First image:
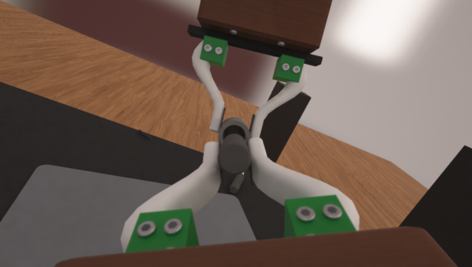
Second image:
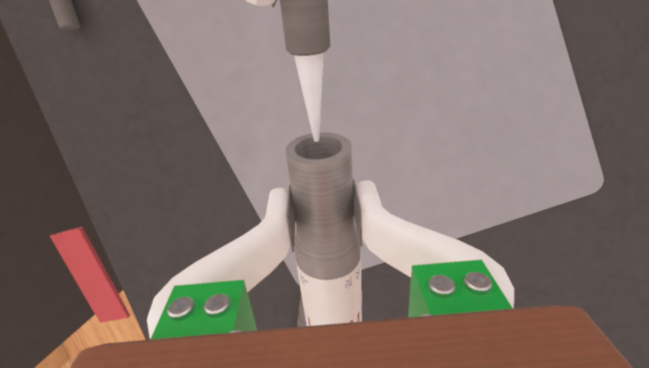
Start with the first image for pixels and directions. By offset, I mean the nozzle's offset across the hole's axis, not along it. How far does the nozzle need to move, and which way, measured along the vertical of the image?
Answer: 2.5 mm toward the top
